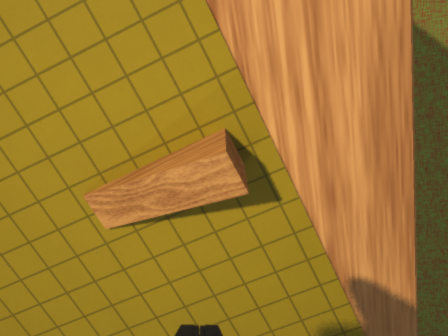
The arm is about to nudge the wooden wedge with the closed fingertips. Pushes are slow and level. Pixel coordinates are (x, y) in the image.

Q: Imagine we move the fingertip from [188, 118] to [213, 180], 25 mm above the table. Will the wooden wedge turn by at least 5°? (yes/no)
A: yes
